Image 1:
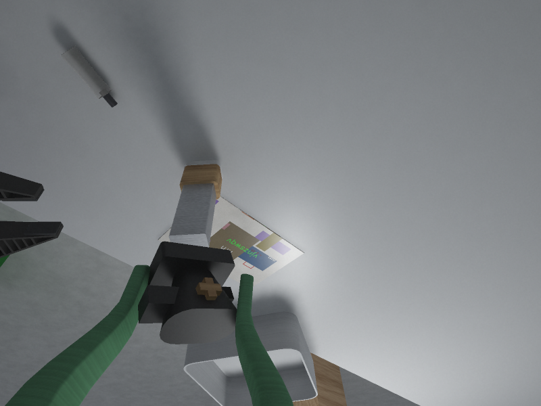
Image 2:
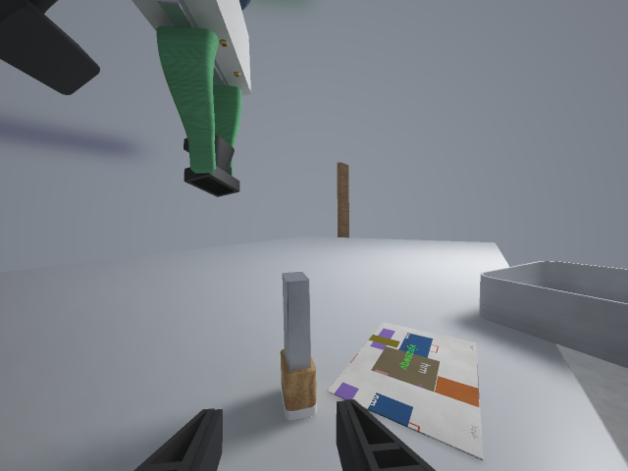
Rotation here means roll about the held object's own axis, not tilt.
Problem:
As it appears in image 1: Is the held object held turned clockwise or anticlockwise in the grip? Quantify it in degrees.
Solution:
23° clockwise

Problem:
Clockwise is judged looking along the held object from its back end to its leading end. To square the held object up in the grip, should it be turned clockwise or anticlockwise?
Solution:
anticlockwise

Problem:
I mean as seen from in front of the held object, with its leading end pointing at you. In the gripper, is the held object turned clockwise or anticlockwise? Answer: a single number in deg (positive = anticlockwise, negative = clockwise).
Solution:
23

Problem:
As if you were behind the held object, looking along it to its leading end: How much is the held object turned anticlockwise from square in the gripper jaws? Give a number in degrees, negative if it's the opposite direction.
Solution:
-23

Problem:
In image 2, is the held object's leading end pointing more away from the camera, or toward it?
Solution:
toward
